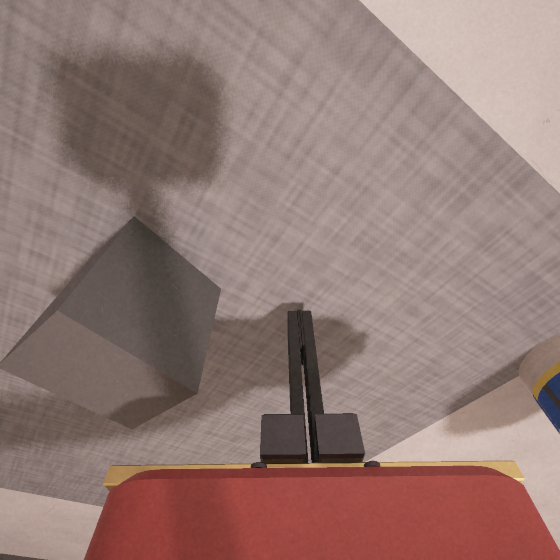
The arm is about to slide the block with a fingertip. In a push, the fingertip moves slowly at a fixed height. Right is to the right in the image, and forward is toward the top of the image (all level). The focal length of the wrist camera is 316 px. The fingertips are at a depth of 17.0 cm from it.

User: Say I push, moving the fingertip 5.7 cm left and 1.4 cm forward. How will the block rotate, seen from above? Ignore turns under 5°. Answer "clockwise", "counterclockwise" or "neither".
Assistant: neither

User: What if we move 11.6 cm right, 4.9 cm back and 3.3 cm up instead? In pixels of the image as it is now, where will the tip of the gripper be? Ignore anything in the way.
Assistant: (510, 426)
